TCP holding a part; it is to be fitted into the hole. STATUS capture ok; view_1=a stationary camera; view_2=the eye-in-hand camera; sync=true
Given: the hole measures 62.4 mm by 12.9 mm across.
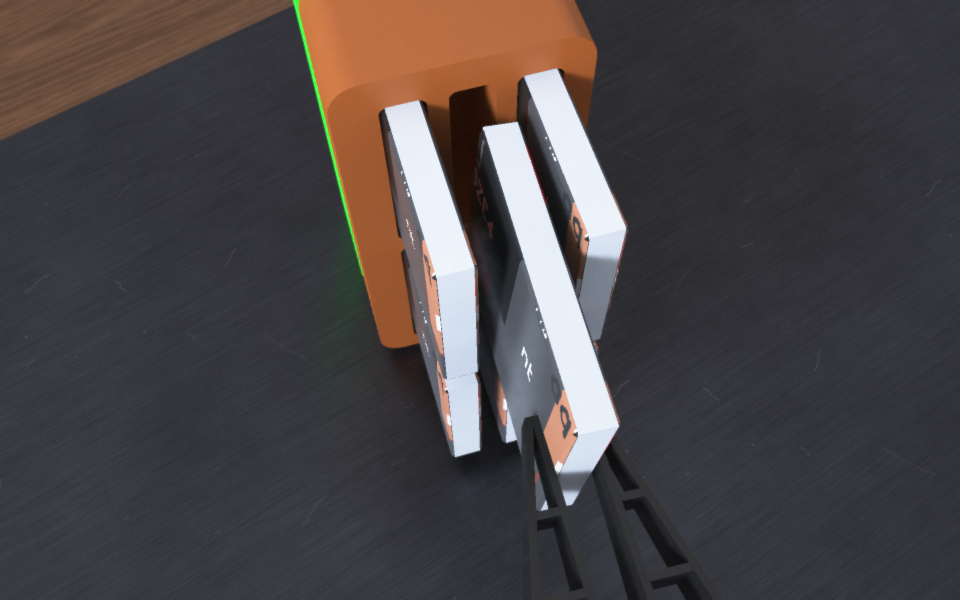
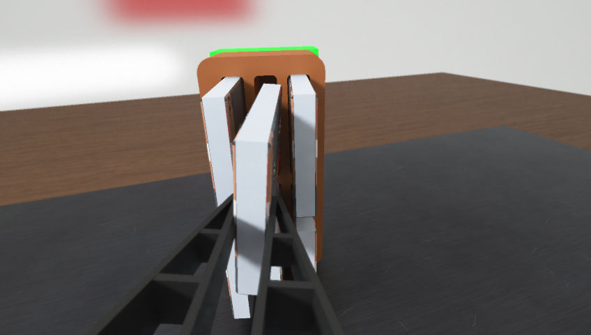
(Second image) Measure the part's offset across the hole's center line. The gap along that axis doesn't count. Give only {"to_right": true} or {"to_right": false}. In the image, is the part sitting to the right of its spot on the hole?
{"to_right": true}
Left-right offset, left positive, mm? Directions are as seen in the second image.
-1.7 mm
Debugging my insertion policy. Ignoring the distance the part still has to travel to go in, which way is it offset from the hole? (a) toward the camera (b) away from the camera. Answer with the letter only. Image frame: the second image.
b
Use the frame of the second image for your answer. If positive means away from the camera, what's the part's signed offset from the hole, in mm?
+1.7 mm
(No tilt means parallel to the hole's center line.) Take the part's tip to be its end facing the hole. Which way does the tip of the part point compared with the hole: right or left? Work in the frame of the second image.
Right
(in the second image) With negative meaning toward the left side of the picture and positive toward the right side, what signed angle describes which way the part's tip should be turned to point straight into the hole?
-2°
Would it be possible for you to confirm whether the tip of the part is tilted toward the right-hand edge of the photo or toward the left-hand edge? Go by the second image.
It is tilted toward the right-hand edge.
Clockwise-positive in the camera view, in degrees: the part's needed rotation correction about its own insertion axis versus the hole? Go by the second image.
-5°
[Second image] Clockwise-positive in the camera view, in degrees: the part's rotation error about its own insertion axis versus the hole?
5°
